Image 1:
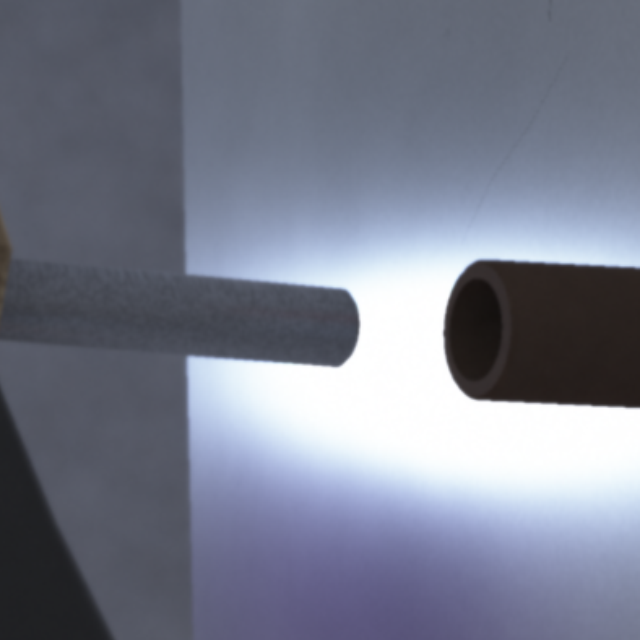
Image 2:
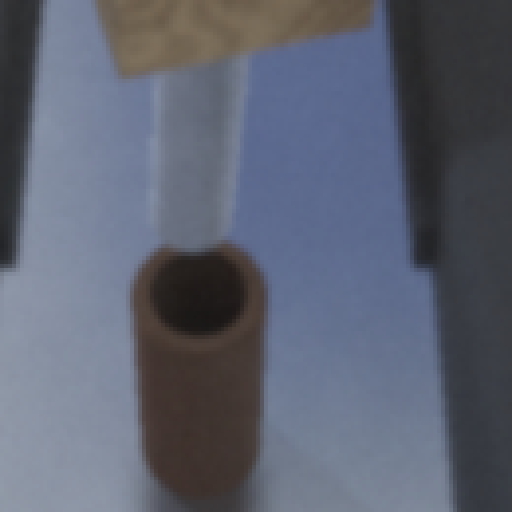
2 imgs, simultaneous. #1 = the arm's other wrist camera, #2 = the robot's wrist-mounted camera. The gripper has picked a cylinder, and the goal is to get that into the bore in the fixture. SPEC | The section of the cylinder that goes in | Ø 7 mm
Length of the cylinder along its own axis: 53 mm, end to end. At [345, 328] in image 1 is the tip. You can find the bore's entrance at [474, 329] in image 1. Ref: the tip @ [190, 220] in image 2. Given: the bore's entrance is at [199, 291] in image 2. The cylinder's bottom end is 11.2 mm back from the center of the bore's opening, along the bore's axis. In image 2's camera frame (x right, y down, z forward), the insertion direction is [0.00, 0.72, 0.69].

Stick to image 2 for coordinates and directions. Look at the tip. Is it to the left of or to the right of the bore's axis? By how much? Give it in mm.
0.6 mm left

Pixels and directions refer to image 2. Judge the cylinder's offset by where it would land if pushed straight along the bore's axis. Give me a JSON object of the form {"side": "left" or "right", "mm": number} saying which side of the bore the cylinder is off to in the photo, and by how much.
{"side": "left", "mm": 0.6}

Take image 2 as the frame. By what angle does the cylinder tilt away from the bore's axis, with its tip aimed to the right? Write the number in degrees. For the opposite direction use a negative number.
-3

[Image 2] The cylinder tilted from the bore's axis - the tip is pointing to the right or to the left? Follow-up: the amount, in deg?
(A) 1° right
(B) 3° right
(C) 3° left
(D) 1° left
C
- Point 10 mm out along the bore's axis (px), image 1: [361, 324]
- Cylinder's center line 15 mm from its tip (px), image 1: [176, 314]
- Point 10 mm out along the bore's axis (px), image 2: [198, 227]
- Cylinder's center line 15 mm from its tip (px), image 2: [198, 110]
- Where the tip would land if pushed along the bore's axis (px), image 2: [192, 292]
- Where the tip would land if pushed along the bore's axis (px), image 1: [472, 335]

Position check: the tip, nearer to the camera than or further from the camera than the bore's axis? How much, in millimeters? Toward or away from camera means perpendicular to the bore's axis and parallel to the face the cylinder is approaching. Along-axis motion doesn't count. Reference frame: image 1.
0.4 mm further
